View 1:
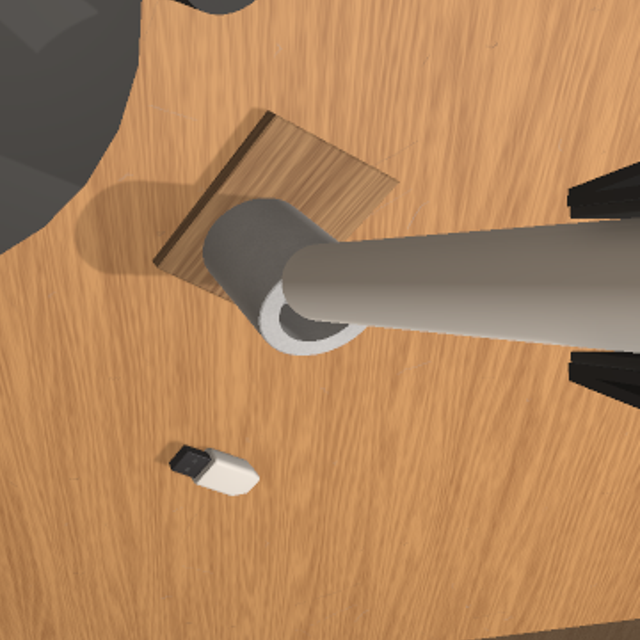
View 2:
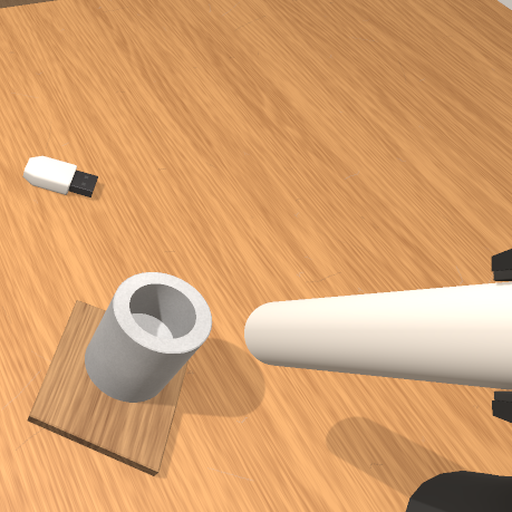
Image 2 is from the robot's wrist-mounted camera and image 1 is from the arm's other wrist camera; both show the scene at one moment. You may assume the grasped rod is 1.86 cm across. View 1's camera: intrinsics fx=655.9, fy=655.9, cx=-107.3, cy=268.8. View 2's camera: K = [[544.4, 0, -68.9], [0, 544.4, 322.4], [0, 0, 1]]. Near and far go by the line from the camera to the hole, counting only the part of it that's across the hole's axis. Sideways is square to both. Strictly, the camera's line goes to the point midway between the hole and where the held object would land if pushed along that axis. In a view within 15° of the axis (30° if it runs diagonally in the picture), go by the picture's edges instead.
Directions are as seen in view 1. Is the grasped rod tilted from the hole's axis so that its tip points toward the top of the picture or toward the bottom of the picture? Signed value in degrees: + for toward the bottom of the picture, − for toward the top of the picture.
23
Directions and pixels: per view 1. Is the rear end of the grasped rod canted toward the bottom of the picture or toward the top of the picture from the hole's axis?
Up
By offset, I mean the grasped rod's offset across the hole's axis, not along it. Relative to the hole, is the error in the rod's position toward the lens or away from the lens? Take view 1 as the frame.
Toward the lens
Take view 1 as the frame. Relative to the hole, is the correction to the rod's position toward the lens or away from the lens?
Away from the lens
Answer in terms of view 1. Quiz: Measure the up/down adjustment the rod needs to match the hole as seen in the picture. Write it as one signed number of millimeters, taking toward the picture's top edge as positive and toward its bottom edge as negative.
-4.7 mm
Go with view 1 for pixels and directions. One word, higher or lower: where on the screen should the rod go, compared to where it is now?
lower
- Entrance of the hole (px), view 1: [320, 309]
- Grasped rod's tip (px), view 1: [320, 282]
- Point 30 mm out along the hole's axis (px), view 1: [387, 375]
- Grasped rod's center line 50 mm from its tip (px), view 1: [515, 284]
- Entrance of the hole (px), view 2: [162, 310]
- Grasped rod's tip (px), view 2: [276, 333]
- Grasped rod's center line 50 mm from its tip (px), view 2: [434, 335]
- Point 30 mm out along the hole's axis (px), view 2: [199, 256]
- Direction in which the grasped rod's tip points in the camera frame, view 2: [0.01, 0.01, 1.00]
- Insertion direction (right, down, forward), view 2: [0.00, 0.52, 0.86]
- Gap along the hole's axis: 22.9 mm
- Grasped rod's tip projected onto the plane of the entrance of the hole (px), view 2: [238, 368]
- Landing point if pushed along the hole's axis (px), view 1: [273, 239]
